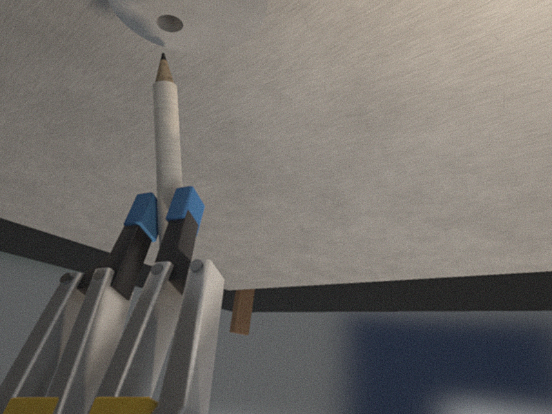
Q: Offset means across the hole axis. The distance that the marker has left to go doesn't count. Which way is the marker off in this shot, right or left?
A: It's off to the left.
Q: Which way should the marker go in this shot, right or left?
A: It should go right.
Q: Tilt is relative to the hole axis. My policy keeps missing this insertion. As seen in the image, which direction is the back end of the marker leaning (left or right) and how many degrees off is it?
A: Right, 2 degrees
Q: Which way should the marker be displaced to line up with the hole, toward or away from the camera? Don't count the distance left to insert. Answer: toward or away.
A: toward
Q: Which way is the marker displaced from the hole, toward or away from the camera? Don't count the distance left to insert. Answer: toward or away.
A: away
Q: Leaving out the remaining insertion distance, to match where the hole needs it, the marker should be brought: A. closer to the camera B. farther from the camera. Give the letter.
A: A
